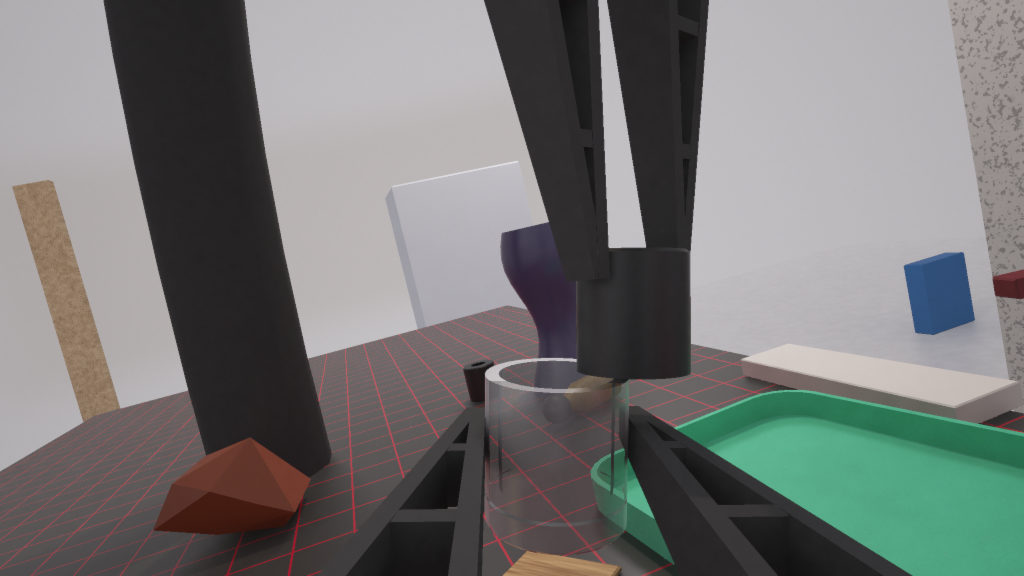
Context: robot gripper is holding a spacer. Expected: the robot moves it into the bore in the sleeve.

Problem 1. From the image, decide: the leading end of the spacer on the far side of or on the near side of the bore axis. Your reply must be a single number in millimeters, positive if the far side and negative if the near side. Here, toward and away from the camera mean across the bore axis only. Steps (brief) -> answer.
Leading end at [632, 370], bore at [556, 373]
Gap along the axis ≈ 1.3 mm
Pushed straight in, it lands at [632, 376]
Its miss has a component of 0.8 px to the near side
Scale that way ≈ 1.17 px/mm
Offset = 0.8 / 1.17 = 0.7 mm
Answer: -0.7
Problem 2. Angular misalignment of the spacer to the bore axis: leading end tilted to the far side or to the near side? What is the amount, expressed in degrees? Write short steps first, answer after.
If it were straight, the spacer would be seen about 77° from end-on
It's seen about 82° from end-on
Its tail end leans 82 - 77 = 5° to the far side, so its leading end points to the near side
Answer: Near side, 5 degrees
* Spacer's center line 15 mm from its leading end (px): [632, 297]
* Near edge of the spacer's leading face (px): [636, 379]
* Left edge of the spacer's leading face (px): [576, 370]
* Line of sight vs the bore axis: 76 degrees
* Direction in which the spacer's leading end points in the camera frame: [0.01, 1.00, 0.00]
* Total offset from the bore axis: 15.6 mm
